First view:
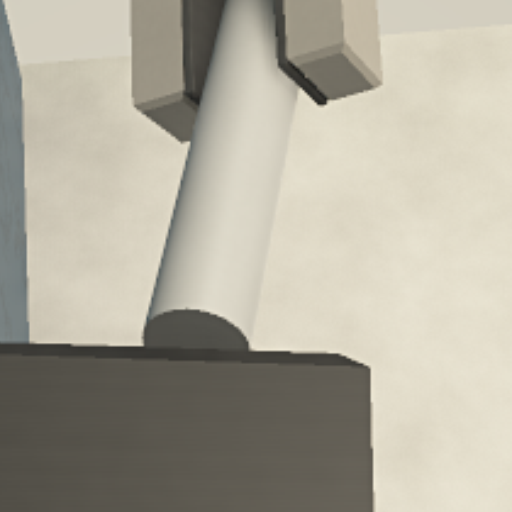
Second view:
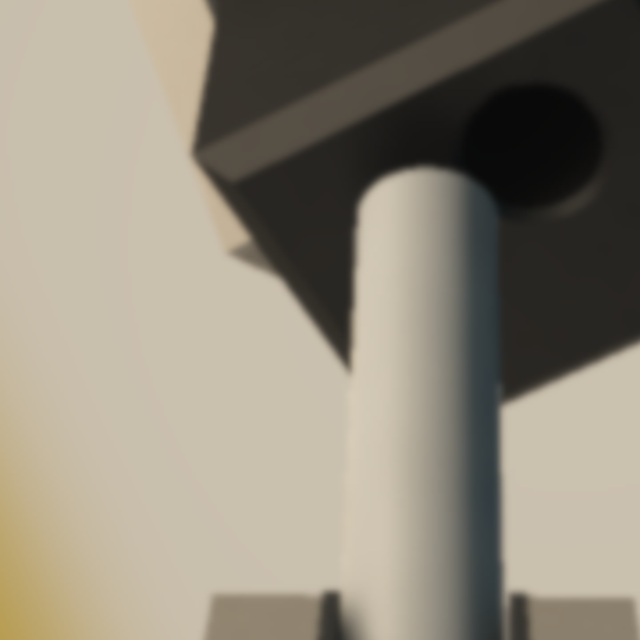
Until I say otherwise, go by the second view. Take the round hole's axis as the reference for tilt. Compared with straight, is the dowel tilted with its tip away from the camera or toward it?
It's tilted with its tip toward the camera.
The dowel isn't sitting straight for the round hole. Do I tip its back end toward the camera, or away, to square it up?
Toward
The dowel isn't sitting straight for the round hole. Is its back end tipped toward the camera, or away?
Away
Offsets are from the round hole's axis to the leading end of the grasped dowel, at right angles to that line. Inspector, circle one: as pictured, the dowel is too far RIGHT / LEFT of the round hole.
Left
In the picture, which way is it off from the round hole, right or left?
left
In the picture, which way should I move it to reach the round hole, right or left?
right
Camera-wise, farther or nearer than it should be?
Farther
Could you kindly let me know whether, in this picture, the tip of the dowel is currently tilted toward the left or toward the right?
The tip is tilted toward the right.
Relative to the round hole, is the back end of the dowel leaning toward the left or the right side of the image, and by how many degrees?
Toward the left side, 2 degrees
